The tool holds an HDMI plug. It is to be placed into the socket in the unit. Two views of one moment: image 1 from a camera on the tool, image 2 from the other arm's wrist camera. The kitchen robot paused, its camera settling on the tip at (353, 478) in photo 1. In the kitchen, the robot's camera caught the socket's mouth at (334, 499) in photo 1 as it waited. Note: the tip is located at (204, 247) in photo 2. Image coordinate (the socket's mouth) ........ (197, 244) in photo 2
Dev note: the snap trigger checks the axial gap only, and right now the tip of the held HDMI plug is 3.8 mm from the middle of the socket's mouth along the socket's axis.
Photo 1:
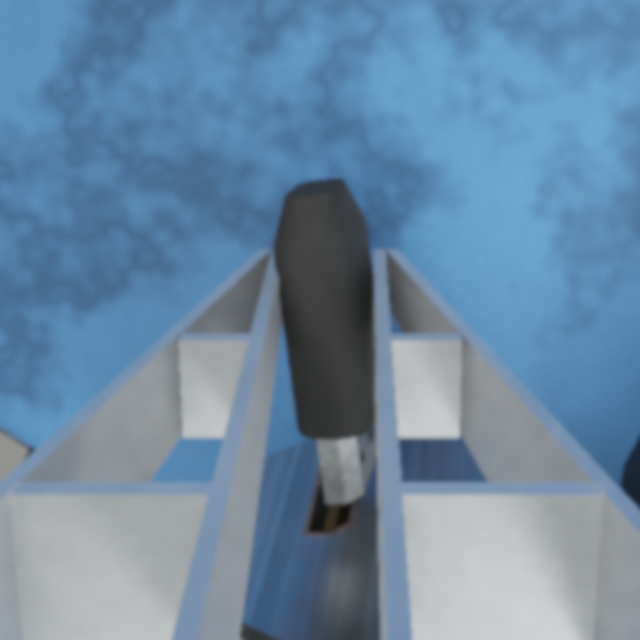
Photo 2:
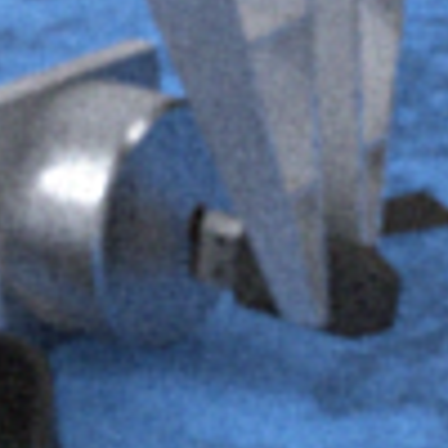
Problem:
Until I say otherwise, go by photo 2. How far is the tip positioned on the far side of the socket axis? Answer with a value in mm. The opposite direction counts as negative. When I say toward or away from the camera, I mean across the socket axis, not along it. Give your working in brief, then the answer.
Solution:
Photo 2: tip at (204, 247), socket at (197, 244)
Photo 1: tip at (353, 478), socket at (334, 499)
Let g be the gap along the axis, d the offset away from photo 2's camera, and s the offset downward in photo 2
s ≈ 0.3 mm
In photo 2 it looks 1.4 mm out along the axis: 0.83 g + 0.56 d = 1.4
In photo 1 it looks 2.7 mm across the axis (right is positive): -0.81 d + 0.59 s = 2.7
Solving: g = 3.8 mm, d = -3.1 mm
Answer: -3.1

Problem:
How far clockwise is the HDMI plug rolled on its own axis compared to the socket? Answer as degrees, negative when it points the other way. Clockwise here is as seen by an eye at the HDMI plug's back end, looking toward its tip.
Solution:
4

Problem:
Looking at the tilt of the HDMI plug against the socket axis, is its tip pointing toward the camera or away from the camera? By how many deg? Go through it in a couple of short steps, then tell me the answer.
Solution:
Tip at (204, 247)
30 mm back along its center line: (348, 290)
If it were straight, that would be at (341, 280)
The difference has a component of 10.1 px away from the camera
At about 2.62 px/mm, that's 10.1 / 2.62 = 3.9 mm
Its back end leans asin(3.9 / 30) = 7° that way, so its tip points toward the camera
Answer: Toward, 7°
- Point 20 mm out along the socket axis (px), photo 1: (326, 359)
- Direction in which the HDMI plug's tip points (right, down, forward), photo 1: [0.13, 0.99, 0.09]
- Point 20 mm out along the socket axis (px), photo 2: (286, 265)
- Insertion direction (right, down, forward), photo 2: [-0.87, -0.25, 0.42]
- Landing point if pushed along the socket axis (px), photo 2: (188, 243)
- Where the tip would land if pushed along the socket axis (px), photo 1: (355, 504)

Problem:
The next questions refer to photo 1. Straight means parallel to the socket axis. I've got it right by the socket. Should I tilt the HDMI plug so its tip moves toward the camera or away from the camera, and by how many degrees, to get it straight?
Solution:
Tip away from the camera, 6°
